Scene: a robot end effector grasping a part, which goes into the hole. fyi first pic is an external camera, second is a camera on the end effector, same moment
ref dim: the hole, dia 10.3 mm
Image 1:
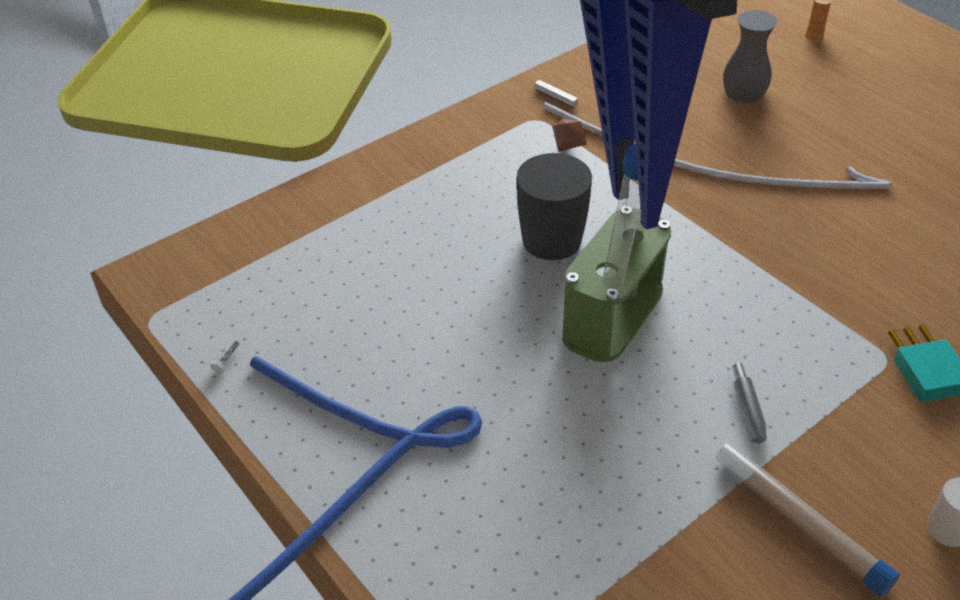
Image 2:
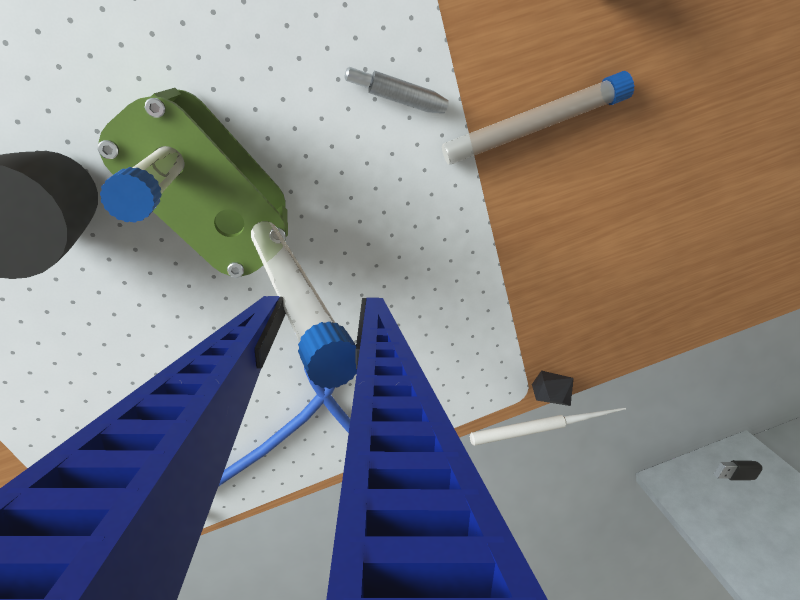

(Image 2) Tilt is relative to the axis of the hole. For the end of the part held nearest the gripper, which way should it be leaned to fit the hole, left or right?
left
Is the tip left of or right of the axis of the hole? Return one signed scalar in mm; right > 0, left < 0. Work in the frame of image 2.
12.4
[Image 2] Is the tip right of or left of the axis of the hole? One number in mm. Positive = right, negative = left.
12.4
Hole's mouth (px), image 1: x=606, y=269
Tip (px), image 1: x=612, y=281
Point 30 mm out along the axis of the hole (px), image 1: x=611, y=221
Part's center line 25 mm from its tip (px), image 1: x=619, y=249
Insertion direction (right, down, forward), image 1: [0.02, 0.70, 0.71]
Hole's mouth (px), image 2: x=229, y=223
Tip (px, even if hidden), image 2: x=264, y=233
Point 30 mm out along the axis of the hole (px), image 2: x=219, y=252
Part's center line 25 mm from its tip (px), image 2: x=277, y=258
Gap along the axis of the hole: 4.2 mm
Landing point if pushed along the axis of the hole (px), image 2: x=264, y=229
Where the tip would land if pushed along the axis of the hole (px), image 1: x=612, y=287
